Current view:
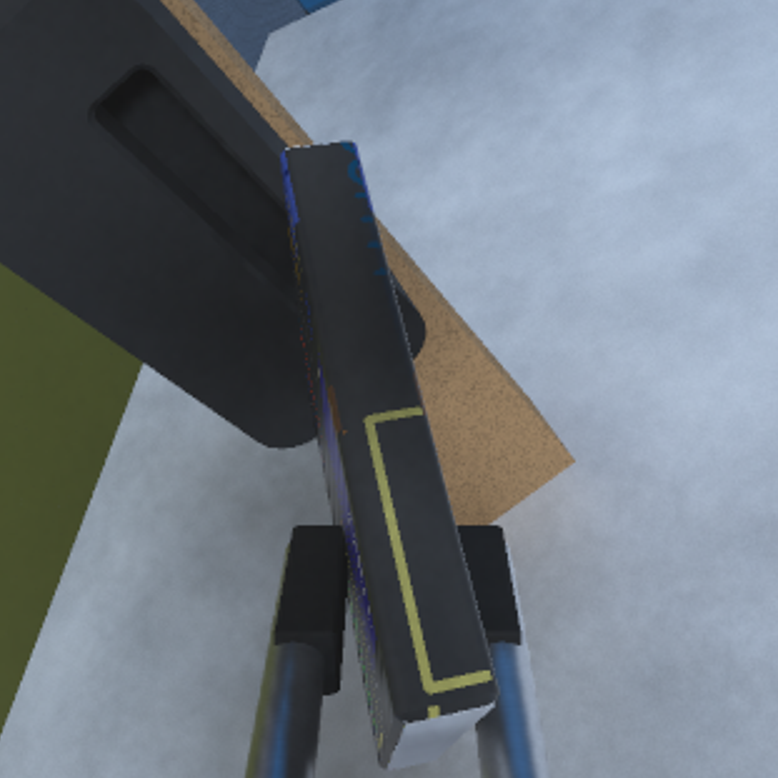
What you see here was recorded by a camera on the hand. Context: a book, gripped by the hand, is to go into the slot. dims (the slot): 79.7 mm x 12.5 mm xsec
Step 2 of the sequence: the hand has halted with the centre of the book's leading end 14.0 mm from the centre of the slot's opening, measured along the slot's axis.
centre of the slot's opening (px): [269, 241]
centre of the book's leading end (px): [326, 291]
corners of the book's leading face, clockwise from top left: [285, 145], [349, 137], [353, 384], [311, 391]
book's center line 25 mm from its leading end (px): [350, 403]
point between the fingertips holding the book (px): [397, 553]
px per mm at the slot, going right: 5.0
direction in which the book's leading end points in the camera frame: [-0.21, -0.87, 0.44]
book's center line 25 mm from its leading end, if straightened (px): [368, 369]
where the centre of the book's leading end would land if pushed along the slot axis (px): [306, 254]
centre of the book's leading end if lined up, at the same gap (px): [287, 278]
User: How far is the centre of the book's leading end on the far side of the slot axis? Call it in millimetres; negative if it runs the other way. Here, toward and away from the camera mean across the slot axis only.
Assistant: 6.8
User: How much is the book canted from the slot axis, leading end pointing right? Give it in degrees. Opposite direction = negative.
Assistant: 13
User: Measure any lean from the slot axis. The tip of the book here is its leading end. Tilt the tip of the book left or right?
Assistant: Left
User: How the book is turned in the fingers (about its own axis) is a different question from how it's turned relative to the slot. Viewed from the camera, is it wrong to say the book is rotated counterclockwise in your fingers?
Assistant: Yes
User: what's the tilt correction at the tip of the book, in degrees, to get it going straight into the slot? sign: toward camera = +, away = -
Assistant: -17°
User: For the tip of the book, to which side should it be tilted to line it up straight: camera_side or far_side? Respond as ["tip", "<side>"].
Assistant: ["tip", "far_side"]
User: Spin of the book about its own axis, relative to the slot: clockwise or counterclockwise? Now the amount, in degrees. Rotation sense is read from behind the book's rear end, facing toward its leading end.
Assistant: clockwise, 30°
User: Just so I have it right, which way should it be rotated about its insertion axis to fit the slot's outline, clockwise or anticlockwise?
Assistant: Anticlockwise
